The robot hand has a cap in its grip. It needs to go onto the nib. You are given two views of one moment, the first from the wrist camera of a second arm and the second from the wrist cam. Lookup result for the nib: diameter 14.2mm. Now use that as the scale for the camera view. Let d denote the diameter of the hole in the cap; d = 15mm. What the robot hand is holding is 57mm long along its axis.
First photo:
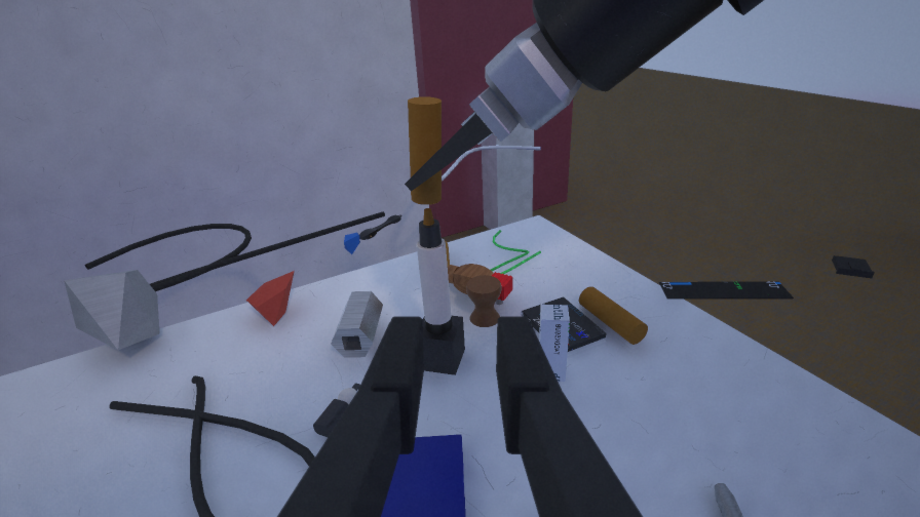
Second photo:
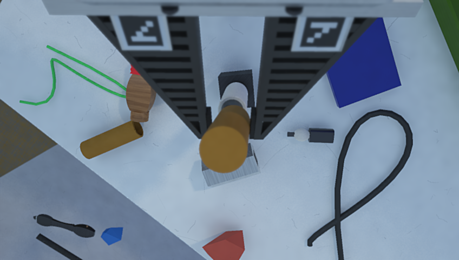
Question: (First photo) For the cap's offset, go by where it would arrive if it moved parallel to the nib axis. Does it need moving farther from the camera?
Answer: Yes.
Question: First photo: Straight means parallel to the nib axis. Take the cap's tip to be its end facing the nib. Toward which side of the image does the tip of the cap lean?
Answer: Left
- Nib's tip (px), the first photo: (427, 209)
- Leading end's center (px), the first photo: (426, 198)
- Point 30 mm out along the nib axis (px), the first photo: (423, 162)
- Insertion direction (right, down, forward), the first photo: [0.05, 0.86, 0.50]
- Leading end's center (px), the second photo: (233, 121)
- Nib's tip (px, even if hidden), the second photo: (230, 119)
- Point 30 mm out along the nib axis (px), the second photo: (226, 135)
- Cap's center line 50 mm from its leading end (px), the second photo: (224, 145)
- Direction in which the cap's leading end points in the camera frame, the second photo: [0.08, -0.21, 0.97]
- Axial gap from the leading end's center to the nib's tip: 0.82 cm
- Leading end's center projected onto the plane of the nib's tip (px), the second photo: (234, 117)
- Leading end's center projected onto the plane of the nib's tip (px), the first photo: (427, 211)
